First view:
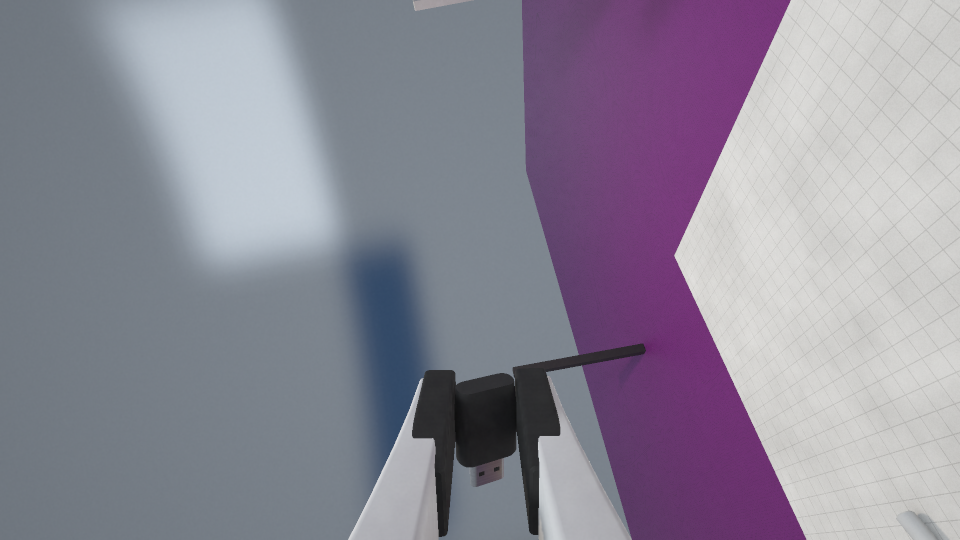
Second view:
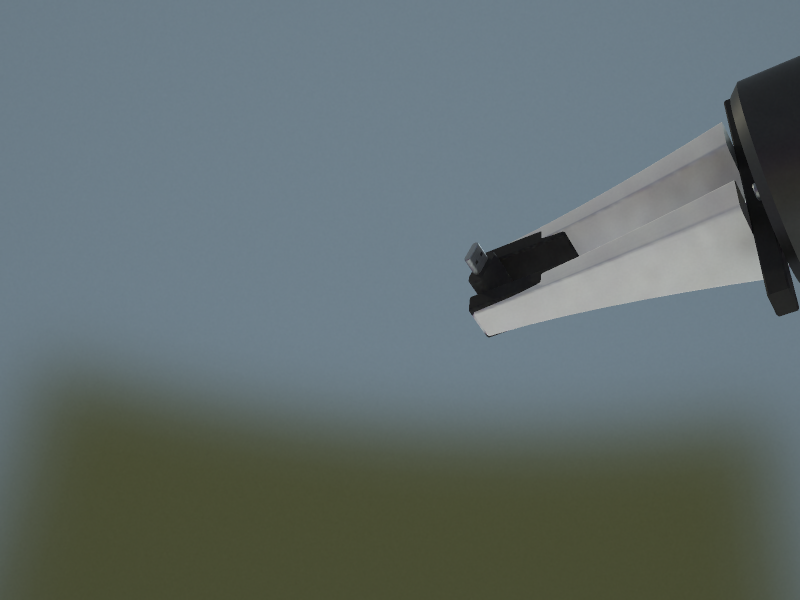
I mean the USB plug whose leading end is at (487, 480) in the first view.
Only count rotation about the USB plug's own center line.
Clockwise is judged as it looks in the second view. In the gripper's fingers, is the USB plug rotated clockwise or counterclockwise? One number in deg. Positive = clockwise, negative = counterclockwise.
23.2

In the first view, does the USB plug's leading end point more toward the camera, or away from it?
away

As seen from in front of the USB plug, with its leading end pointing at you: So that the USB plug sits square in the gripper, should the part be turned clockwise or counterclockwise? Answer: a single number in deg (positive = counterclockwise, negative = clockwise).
23.2
